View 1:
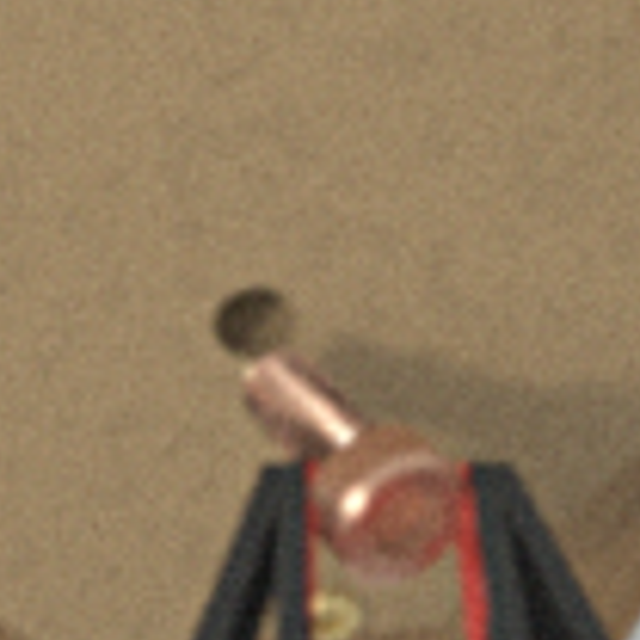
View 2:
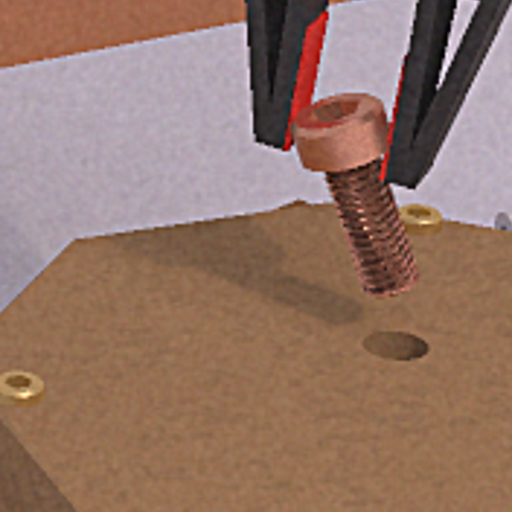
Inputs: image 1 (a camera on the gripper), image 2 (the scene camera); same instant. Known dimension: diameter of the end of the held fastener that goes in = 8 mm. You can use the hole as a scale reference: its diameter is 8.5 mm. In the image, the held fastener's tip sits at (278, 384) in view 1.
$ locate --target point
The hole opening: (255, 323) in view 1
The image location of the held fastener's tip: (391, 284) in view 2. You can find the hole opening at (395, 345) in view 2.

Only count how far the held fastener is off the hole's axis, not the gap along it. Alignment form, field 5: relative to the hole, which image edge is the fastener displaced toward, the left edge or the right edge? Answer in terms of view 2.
Left edge
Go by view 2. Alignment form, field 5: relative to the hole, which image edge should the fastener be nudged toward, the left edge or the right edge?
Right edge
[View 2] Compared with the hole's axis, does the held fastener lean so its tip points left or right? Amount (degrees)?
18° right
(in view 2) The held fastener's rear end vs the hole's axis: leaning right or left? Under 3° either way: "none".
left
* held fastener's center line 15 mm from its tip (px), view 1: (349, 461)
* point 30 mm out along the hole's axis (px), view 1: (294, 520)
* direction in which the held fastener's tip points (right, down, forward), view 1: [-0.43, -0.32, 0.85]
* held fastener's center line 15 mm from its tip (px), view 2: (358, 183)
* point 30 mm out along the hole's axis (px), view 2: (403, 136)
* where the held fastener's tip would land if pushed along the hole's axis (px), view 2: (389, 336)
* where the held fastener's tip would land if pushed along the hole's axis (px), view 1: (269, 340)
